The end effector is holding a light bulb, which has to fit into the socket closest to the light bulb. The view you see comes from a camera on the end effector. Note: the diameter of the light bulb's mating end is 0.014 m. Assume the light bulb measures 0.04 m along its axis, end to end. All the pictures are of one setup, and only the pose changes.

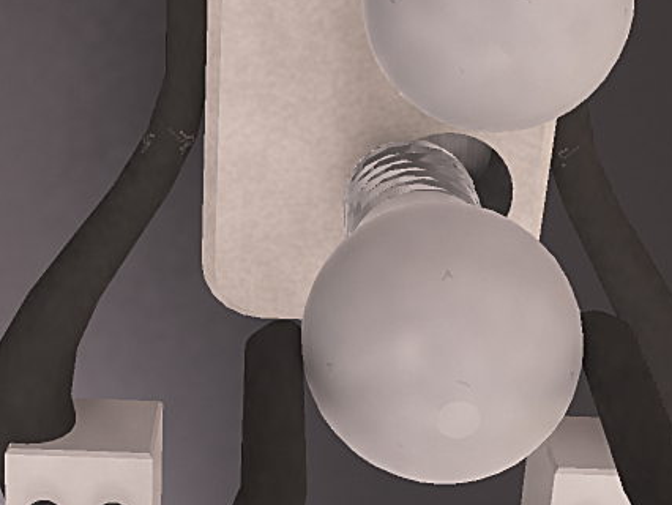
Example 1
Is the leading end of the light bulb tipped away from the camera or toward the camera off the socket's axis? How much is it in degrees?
0°

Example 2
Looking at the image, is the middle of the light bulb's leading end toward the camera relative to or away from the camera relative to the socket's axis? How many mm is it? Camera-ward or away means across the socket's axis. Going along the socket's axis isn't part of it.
1.6 mm toward
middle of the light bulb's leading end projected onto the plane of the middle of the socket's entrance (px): [406, 192]
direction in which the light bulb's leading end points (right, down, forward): [-0.01, -0.40, 0.92]

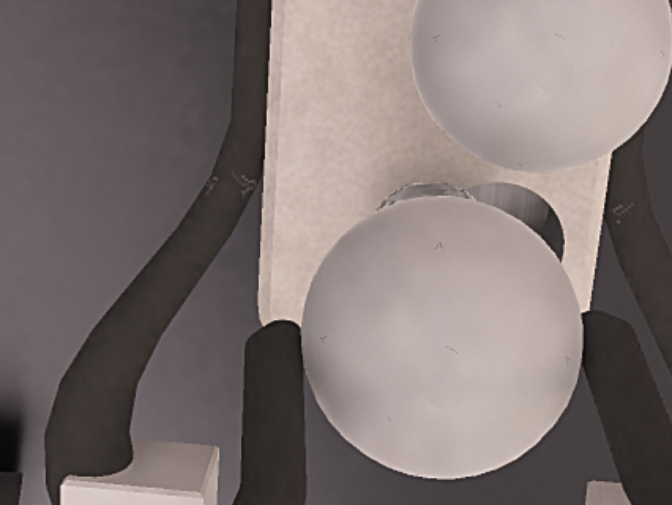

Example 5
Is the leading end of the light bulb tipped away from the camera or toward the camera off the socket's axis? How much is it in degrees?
6° away

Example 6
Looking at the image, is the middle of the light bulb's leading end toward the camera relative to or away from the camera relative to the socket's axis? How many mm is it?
2.3 mm toward
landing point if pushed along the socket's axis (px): [429, 233]
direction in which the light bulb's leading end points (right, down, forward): [0.08, -0.22, 0.97]

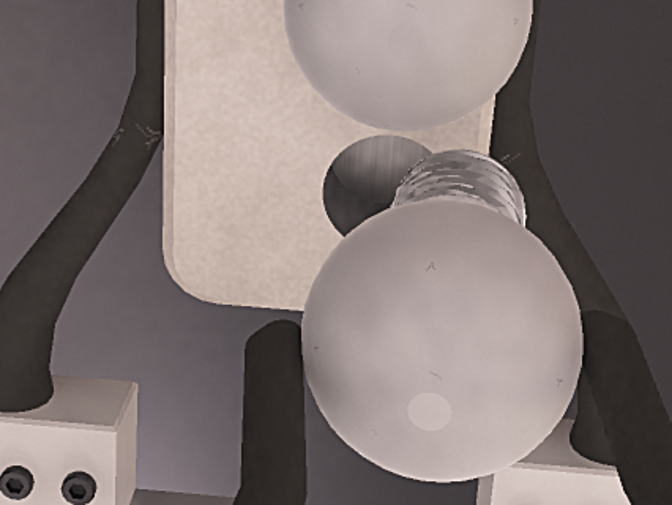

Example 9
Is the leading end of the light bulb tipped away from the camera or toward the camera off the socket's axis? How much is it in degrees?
2° away

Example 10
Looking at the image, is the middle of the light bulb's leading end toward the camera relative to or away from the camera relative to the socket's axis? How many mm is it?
1.9 mm toward
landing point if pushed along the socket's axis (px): [455, 175]
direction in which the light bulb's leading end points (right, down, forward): [0.18, -0.35, 0.92]

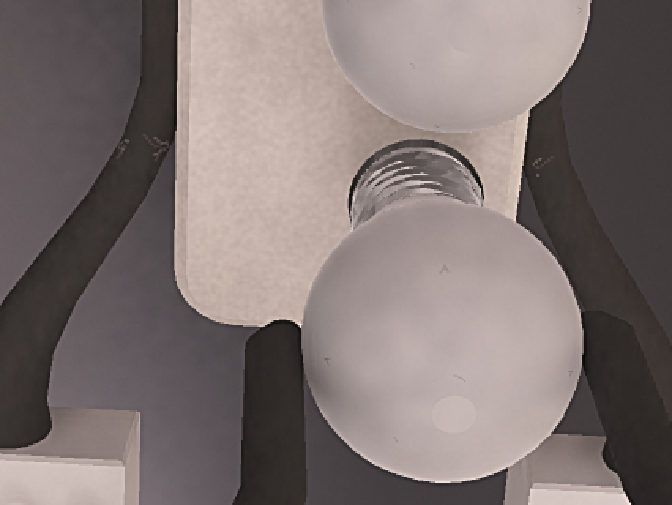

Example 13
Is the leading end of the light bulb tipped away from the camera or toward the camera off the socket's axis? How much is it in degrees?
0°

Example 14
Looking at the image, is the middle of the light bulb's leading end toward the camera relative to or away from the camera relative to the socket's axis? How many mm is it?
0.2 mm toward
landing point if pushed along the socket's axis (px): [415, 201]
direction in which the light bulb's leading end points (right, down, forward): [0.02, -0.37, 0.93]

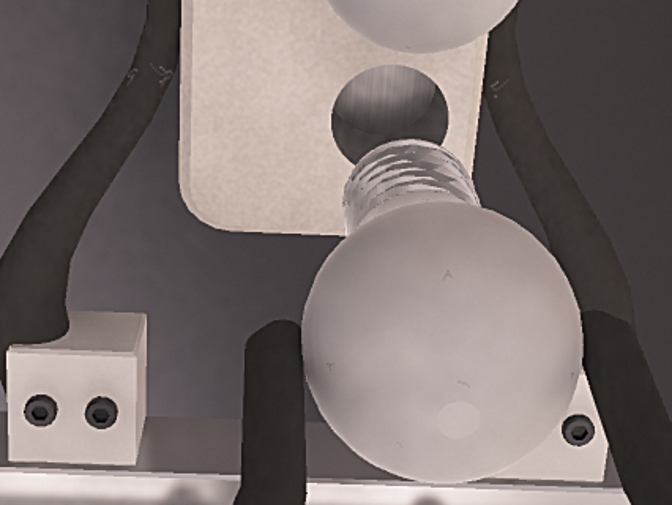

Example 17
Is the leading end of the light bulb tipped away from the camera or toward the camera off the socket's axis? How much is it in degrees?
0°

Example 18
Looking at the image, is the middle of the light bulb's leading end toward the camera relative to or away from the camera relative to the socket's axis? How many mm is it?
0.0 mm
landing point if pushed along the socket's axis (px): [389, 120]
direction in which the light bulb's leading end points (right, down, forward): [-0.01, -0.40, 0.92]

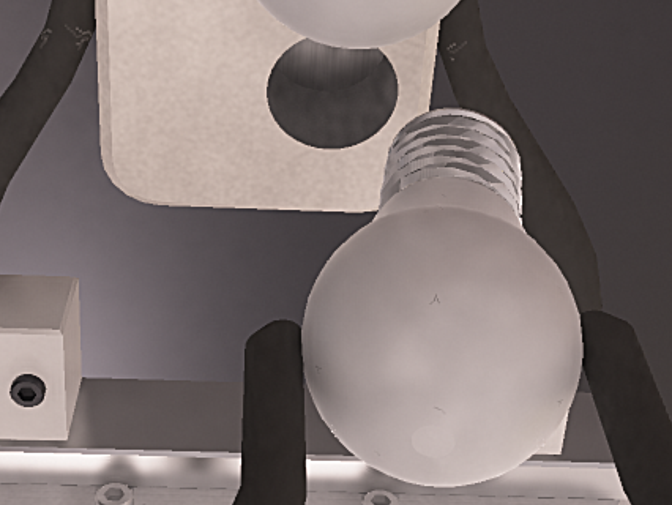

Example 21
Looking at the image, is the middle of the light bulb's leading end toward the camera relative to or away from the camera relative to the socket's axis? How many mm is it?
4.7 mm away
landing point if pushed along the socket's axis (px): [441, 112]
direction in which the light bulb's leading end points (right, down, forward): [0.14, -0.53, 0.84]

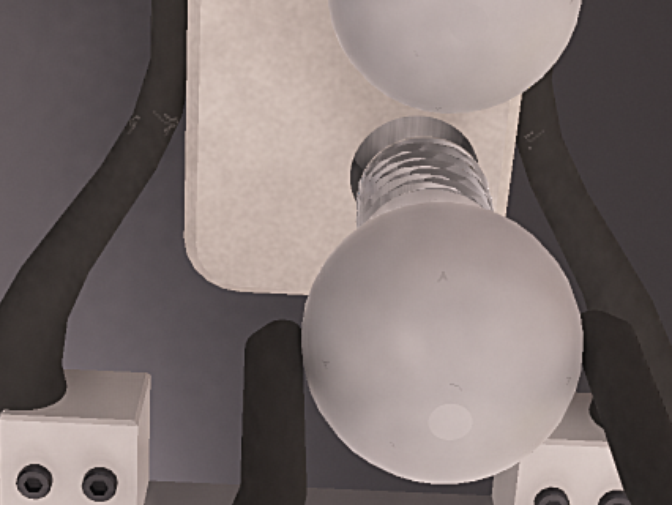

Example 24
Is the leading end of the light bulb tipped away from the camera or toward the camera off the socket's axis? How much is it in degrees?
0°

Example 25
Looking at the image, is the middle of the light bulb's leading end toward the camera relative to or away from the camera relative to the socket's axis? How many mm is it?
1.5 mm toward
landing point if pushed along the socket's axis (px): [415, 163]
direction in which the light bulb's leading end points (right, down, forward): [0.04, -0.41, 0.91]

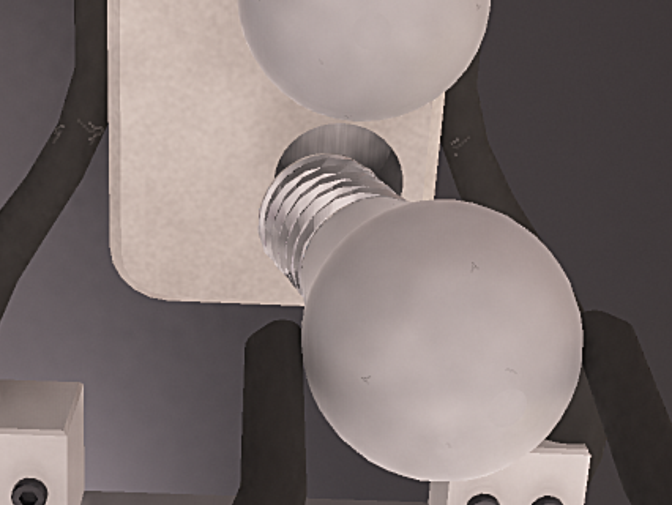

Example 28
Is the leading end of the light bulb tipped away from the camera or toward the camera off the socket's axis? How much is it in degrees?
1° away

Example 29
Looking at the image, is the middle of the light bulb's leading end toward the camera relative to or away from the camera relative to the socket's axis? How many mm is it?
1.0 mm toward
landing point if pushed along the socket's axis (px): [316, 177]
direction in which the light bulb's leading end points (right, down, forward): [-0.34, -0.34, 0.88]
